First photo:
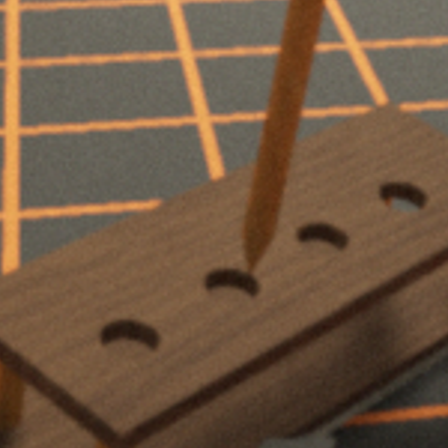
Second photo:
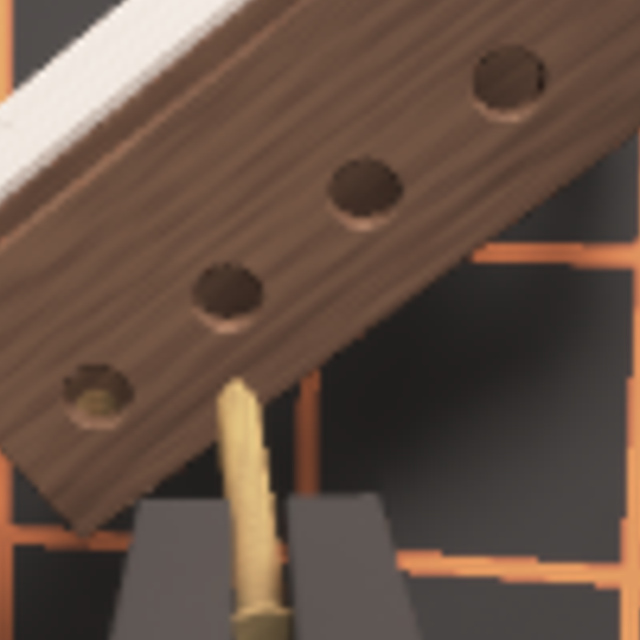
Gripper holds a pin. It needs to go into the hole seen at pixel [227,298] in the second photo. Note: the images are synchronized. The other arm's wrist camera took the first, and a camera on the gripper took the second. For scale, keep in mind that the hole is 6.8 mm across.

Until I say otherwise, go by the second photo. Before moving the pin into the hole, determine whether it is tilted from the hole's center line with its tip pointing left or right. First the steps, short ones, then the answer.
Tip at (234, 382)
30 mm back along its center line: (250, 517)
If it were straight, that would be at (240, 515)
The difference has a component of 9.8 px right
At about 11.71 px/mm, that's 9.8 / 11.71 = 0.8 mm
Its back end leans asin(0.8 / 30) = 2° that way, so its tip points left
Answer: left

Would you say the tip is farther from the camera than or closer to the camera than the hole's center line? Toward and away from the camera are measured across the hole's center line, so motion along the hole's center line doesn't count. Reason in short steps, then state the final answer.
The second photo: tip at (234, 382), hole at (227, 298)
The first photo: tip at (249, 272), hole at (231, 286)
Let g be the gap along the axis, d the offset away from the second photo's camera, and s the offset to the right in the second photo
s ≈ 0.3 mm
In the second photo it looks 8.5 mm out along the axis: 0.34 g + 0.94 d = 8.5
In the first photo it looks 2.0 mm out along the axis: 0.79 g - 0.59 d + 0.15 s = 2.0
Solving: g = 7.3 mm, d = 6.4 mm
Answer: farther
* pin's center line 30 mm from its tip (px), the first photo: (294, 64)
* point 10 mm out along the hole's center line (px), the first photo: (242, 223)
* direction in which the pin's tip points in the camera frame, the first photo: [-0.24, 0.80, 0.55]
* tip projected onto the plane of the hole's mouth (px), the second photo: (233, 355)
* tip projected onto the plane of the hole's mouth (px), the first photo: (241, 317)

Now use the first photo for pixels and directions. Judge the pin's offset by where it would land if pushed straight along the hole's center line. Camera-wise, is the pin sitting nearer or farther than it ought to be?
nearer

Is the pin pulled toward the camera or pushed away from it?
pulled

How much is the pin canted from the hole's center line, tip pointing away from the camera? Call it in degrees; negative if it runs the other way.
0
